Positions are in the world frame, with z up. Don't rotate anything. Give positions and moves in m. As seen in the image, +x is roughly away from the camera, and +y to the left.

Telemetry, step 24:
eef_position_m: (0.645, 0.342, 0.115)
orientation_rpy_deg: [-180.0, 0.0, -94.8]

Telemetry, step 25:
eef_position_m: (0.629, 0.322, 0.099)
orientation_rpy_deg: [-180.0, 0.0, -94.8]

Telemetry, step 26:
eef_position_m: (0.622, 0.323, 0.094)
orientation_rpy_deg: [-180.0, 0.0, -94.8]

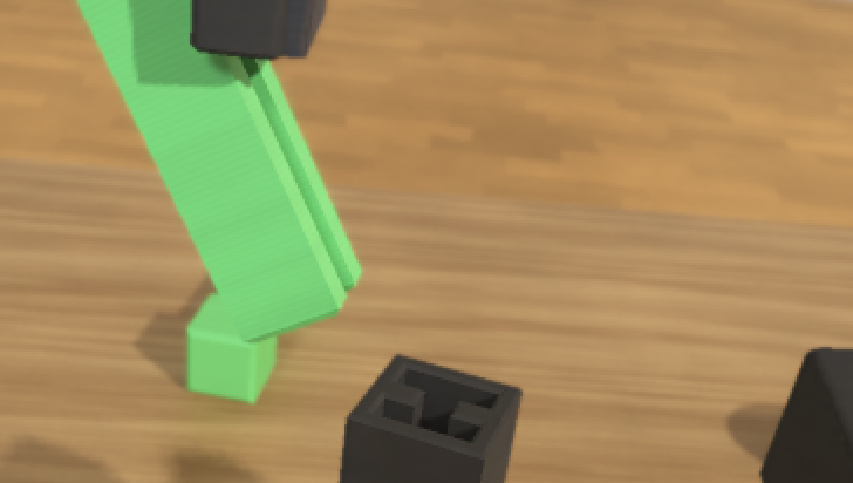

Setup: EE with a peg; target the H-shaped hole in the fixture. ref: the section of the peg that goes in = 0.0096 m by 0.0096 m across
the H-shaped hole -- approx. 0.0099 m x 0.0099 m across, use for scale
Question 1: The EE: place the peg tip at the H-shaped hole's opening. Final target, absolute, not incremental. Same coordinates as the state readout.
(0.624, 0.310, 0.084)
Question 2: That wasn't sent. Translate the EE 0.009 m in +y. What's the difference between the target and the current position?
(0.000, 0.009, 0.000)
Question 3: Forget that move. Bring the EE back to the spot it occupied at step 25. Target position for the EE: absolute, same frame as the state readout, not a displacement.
(0.629, 0.322, 0.099)
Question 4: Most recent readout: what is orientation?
[-180.0, 0.0, -94.8]
